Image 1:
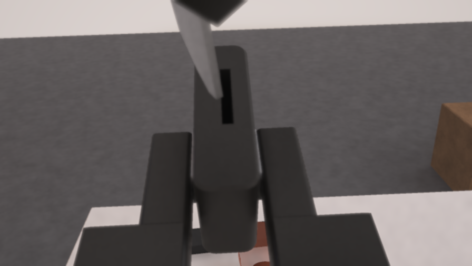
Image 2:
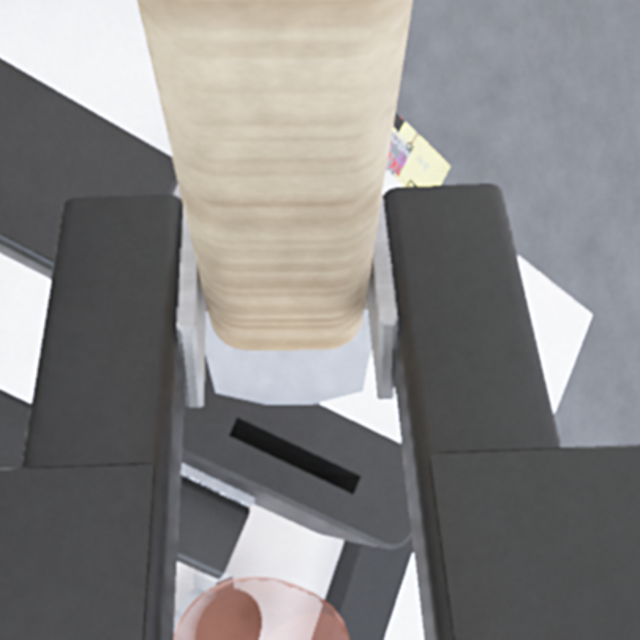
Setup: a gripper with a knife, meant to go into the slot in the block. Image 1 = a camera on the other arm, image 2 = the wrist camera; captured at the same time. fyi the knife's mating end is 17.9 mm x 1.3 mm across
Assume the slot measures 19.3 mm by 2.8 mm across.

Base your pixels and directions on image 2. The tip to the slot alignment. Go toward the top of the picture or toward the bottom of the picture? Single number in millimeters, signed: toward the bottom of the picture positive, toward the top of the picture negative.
7.1

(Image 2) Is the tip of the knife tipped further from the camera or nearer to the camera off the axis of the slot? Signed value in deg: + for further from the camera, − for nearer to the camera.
17

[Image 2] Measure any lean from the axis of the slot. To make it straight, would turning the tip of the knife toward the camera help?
Yes

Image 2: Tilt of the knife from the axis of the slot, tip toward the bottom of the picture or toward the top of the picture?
down

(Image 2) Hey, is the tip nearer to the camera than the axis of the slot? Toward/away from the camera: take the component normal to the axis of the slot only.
yes

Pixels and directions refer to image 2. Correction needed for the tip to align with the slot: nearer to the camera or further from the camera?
further

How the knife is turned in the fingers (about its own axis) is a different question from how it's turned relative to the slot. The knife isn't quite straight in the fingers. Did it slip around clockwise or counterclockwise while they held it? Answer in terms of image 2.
It slipped around clockwise, 2 degrees.

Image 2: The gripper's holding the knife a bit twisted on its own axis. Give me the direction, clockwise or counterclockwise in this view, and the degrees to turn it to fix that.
Counterclockwise, 2°

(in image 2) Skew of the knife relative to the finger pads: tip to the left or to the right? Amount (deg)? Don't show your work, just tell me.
0°

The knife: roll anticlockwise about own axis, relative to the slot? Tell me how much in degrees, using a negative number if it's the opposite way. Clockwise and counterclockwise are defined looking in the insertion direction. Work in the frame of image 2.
23

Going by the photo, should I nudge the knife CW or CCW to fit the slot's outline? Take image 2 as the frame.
Nudge it 23° CW.
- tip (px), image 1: [204, 80]
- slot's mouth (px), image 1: [226, 94]
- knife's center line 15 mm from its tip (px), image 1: [195, 42]
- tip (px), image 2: [290, 401]
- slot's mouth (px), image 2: [295, 456]
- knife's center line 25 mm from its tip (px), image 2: [288, 350]
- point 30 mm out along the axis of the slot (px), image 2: [373, 458]
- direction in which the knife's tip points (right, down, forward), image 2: [0.00, 0.34, 0.94]
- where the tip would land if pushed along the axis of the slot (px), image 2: [266, 404]
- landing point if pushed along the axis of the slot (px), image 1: [207, 115]

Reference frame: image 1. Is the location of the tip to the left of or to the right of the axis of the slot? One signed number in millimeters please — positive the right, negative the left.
-4.8

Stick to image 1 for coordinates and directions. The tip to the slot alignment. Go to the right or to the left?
right
